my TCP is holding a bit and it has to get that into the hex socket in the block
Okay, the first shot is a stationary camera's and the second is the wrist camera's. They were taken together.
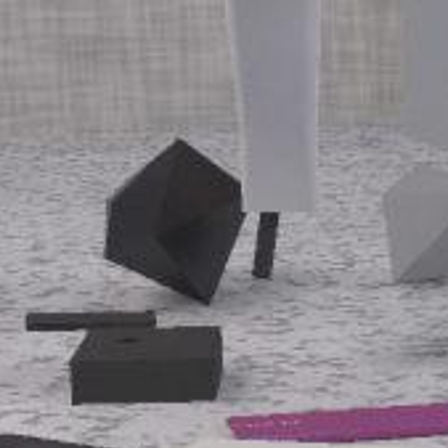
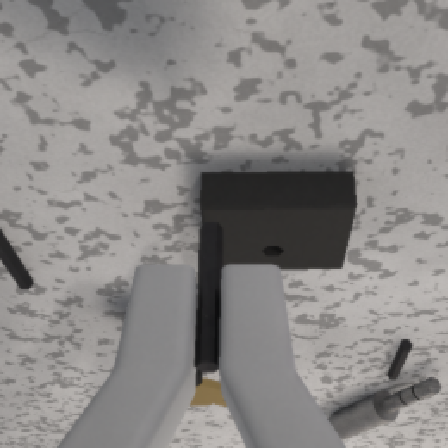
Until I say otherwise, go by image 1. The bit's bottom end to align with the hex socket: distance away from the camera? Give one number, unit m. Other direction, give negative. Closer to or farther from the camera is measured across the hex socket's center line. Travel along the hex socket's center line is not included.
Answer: -0.0106

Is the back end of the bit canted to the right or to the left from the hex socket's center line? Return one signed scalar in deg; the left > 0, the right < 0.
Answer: -9

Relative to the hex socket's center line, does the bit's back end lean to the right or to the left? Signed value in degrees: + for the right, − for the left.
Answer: 9

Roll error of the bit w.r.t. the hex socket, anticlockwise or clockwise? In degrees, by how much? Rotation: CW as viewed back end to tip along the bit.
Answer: Clockwise, 1°

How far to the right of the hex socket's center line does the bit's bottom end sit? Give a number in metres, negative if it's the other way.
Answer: 0.0277

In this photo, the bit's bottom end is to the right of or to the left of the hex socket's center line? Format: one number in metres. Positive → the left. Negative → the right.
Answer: -0.0277
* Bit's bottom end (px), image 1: x=261, y=277
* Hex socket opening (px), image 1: x=127, y=340
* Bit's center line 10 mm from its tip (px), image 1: x=267, y=229
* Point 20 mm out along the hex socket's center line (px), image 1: x=121, y=240
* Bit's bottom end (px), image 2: x=211, y=227
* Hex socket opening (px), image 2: x=272, y=251
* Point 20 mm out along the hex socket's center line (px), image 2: x=274, y=330
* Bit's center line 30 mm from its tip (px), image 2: x=208, y=367
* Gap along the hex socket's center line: 0.0103 m
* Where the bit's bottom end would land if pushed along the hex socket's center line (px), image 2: x=212, y=183
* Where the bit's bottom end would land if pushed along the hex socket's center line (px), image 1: x=263, y=326

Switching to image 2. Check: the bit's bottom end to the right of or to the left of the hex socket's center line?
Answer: Left
